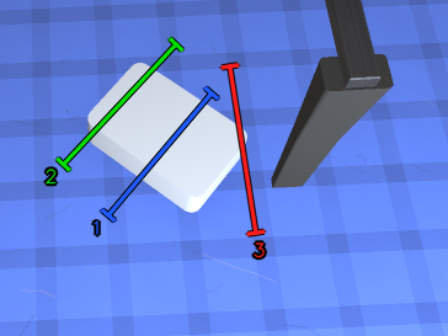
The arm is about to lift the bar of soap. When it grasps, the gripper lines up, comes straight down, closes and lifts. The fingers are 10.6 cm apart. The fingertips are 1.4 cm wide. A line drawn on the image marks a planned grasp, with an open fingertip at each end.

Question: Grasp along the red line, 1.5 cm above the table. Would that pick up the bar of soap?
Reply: No.
